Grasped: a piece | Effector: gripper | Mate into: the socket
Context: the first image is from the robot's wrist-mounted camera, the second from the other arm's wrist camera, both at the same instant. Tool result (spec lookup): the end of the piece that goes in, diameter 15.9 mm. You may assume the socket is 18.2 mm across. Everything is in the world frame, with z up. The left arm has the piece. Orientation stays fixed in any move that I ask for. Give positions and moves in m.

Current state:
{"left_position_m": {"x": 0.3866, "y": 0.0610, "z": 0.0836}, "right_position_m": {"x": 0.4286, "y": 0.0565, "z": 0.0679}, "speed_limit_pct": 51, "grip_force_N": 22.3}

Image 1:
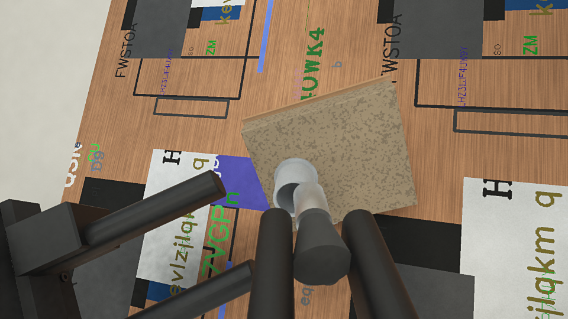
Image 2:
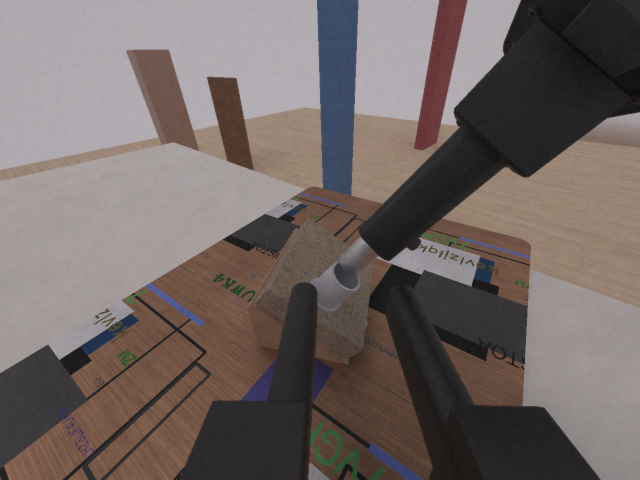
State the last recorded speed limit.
51%
